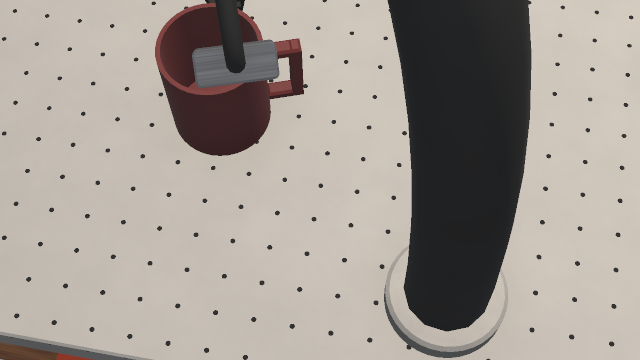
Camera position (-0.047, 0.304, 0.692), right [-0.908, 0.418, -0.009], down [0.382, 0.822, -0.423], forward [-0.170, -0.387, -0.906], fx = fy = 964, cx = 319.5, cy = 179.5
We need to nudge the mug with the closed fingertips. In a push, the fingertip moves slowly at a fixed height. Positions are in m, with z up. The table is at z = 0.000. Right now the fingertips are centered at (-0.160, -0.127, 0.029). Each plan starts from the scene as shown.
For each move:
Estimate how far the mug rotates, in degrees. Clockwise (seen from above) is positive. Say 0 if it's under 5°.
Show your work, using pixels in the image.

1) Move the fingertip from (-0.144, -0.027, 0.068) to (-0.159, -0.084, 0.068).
Center of mass: (225, 85)
Path: (259, 119) to (248, 51)
Looking along the push, its line passes 0.022 m right of the center of mass.
Pushing on the right turns it counterclockwise.
Answer: -33

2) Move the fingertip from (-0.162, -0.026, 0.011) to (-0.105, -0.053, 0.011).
Center of mass: (225, 85)
Path: (286, 145) to (205, 145)
Looking along the push, its line passes 0.037 m left of the center of mass.
Pushing on the left turns it clockwise.
Answer: 27
